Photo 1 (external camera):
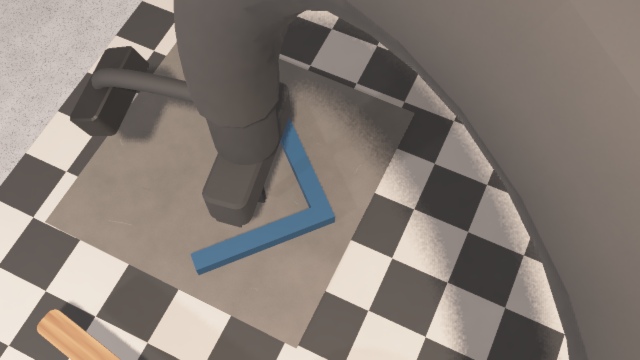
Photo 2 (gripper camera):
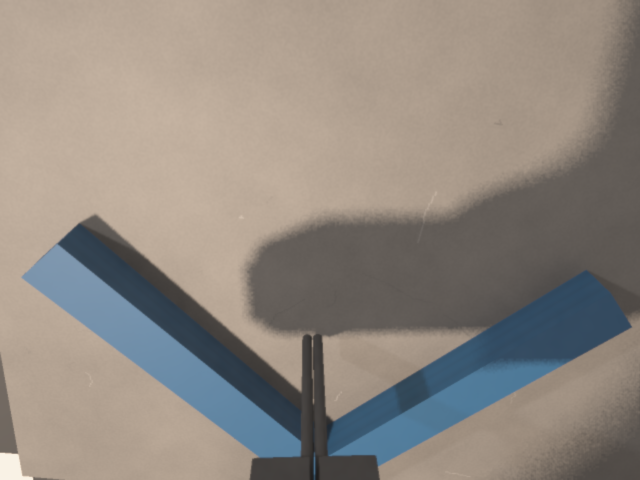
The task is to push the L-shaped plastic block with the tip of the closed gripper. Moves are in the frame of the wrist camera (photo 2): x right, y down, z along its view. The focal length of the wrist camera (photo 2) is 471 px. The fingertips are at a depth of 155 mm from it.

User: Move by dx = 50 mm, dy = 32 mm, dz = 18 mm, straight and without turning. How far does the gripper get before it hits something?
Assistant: About 37 mm
